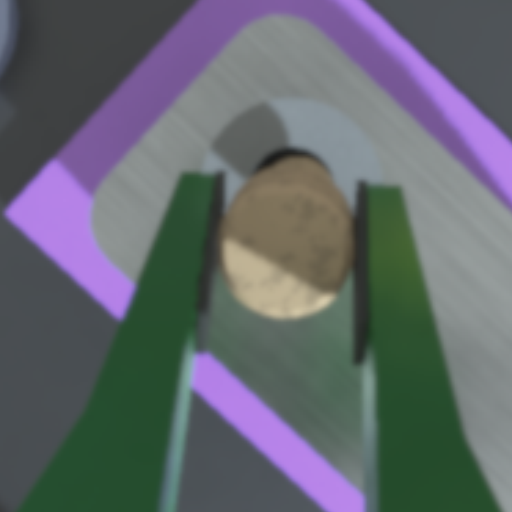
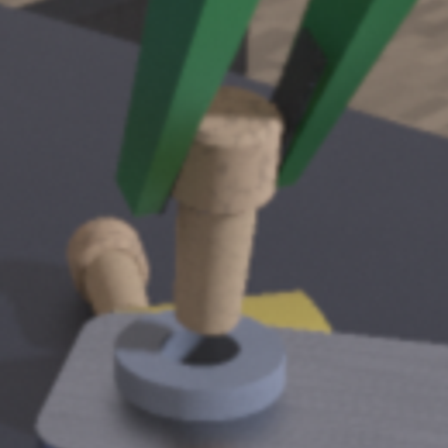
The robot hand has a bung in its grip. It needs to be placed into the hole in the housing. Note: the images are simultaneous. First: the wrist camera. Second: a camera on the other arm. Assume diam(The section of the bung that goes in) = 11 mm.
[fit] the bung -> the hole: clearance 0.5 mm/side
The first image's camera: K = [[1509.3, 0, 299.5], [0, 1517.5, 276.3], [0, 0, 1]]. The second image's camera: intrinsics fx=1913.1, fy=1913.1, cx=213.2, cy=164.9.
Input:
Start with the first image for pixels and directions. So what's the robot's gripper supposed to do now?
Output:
Swing the bung's back end 3° to the right and 9° toward the top of the picture, pivoting on its tip. Shift the bung 0.9 mm to the left. Then push it straight in.
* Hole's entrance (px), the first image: [291, 190]
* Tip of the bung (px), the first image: [298, 192]
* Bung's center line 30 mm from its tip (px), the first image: [286, 243]
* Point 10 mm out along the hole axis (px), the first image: [292, 193]
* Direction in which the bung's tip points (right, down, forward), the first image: [0.05, -0.24, 0.97]
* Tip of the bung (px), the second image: [206, 314]
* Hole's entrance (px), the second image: [200, 347]
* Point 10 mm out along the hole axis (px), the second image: [202, 286]
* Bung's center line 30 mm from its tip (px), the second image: [222, 139]
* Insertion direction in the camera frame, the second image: [-0.04, 0.92, 0.39]
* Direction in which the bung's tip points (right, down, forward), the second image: [-0.08, 0.84, 0.53]
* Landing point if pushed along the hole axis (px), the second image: [205, 346]
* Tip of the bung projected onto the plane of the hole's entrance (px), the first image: [298, 191]
